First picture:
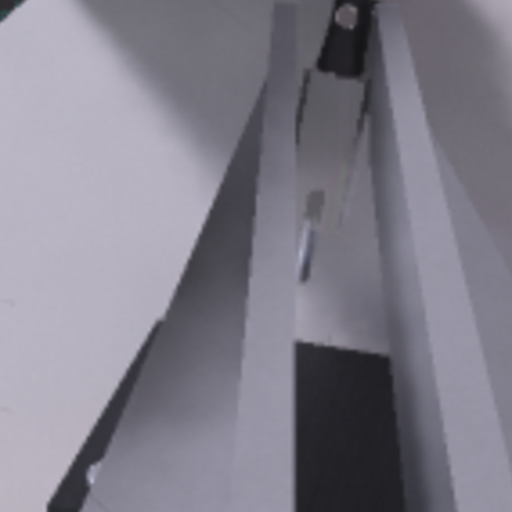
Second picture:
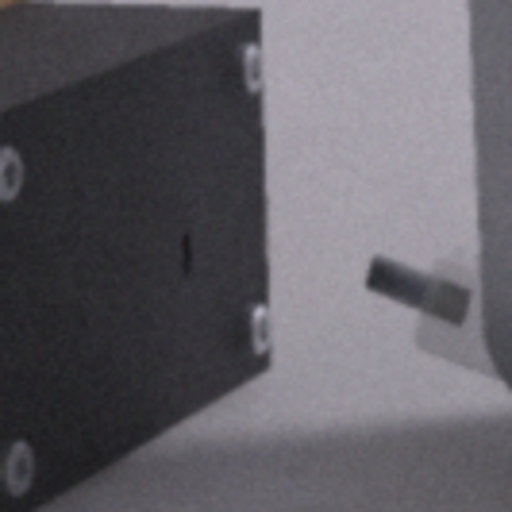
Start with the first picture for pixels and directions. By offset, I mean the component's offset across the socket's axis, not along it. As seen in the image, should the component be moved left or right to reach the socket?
Left
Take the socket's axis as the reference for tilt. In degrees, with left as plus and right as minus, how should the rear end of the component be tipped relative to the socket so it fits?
+9°
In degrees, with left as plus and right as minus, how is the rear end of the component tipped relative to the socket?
-9°
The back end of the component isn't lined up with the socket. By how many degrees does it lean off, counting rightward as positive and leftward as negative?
+9°
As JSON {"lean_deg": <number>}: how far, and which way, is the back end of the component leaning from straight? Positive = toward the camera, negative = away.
{"lean_deg": -15}
